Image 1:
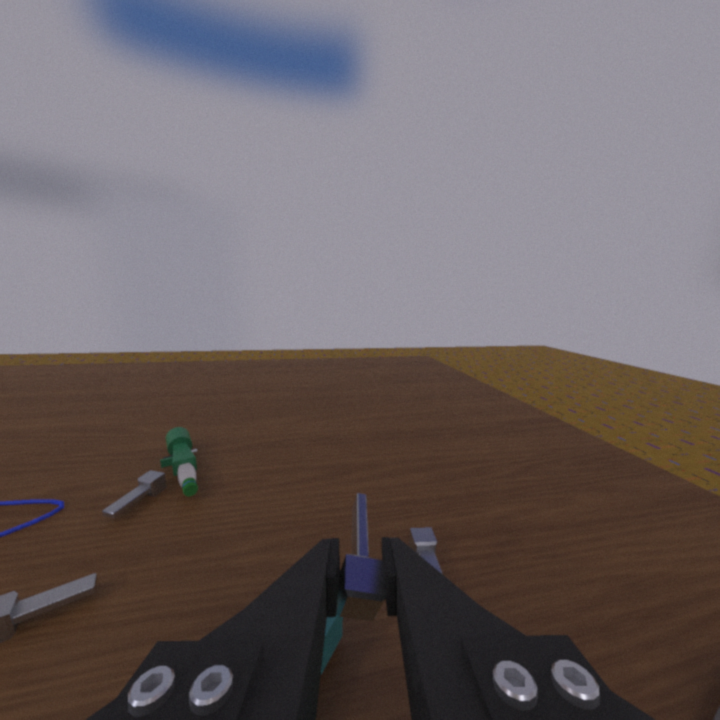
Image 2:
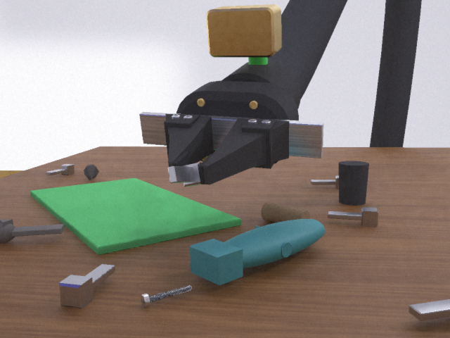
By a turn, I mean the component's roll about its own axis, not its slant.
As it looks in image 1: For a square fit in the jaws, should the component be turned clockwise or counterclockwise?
Counterclockwise
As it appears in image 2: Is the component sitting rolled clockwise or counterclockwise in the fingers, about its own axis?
Counterclockwise
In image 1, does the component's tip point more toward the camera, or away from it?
Away
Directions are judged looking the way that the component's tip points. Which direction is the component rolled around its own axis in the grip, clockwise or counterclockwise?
Clockwise
